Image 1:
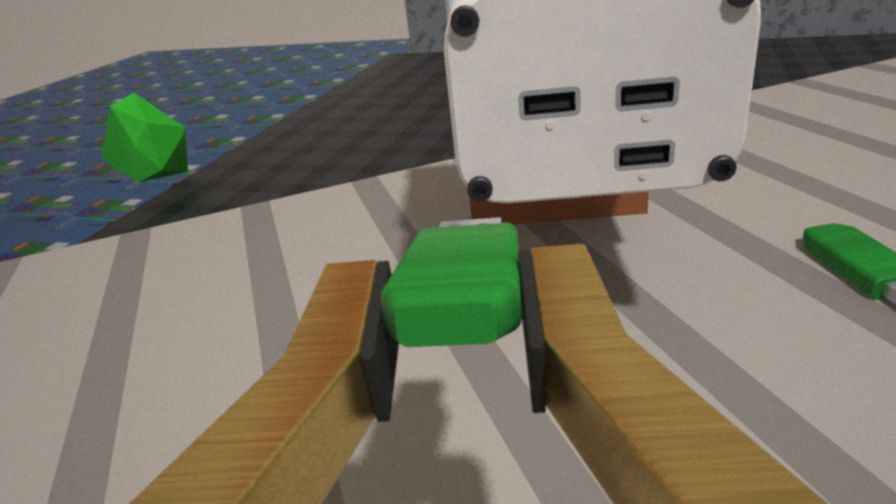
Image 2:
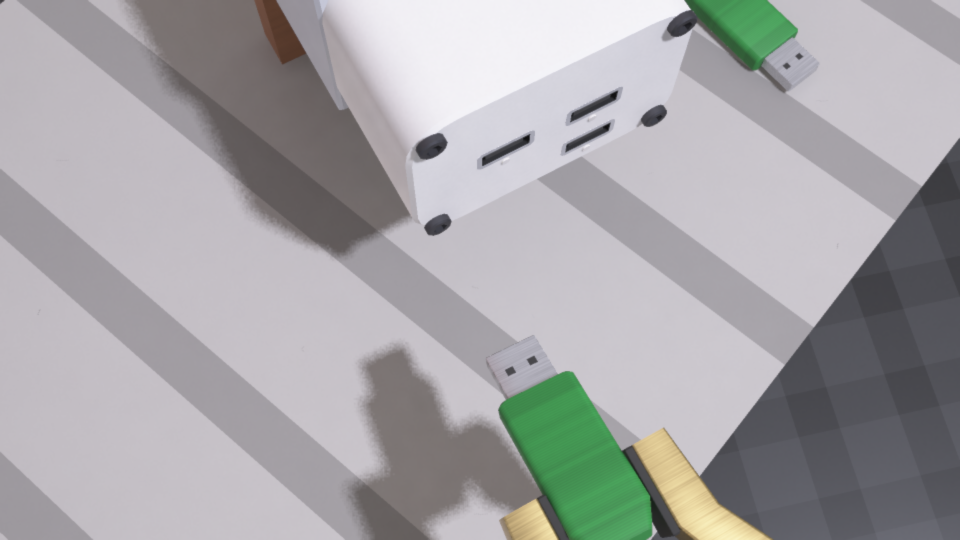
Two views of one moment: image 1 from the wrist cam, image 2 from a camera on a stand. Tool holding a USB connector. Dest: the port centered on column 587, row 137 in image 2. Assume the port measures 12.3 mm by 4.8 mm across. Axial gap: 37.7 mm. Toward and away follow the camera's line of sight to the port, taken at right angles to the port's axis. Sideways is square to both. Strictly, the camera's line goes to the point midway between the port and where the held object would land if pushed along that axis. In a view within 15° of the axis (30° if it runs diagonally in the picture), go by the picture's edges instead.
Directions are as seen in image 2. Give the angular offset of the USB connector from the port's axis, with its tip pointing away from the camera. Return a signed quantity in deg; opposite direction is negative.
+15
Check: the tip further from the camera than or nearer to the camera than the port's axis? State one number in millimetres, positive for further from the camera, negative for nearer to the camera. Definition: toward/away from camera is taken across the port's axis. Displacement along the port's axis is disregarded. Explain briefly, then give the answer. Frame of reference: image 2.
Image 2: tip at (510, 350), port at (587, 137)
Image 1: tip at (471, 230), port at (644, 155)
Let g be the gap along the axis, d the offset away from image 2's camera, and s the offset to the right in image 2
s ≈ -40.5 mm
In image 2 it looks 29.6 mm out along the axis: 0.94 g + 0.35 d + 0.03 s = 29.6
In image 1 it looks -6.3 mm out along the axis: 0.43 g + 0.86 d + 0.28 s = -6.3
Solving: g = 37.6 mm, d = -12.9 mm
=> -12.9
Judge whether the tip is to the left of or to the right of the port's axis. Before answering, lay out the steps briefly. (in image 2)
Tip at (510, 350), port at (587, 137)
Gap along the axis ≈ 37.7 mm
Pushed straight in, it lands at (429, 212)
Its miss has a component of 173.8 px to the left
Scale that way ≈ 4.29 px/mm
Offset = 173.8 / 4.29 = 40.5 mm
=> Left
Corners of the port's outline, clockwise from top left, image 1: (619, 148), (670, 144), (669, 162), (618, 166)
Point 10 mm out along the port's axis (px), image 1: (654, 170)
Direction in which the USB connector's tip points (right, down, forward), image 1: [0.10, -0.26, 0.96]
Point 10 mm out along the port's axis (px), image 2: (609, 170)
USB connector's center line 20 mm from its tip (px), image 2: (553, 423)
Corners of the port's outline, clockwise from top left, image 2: (566, 144), (610, 121), (608, 131), (564, 153)
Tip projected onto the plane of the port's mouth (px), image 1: (471, 160)
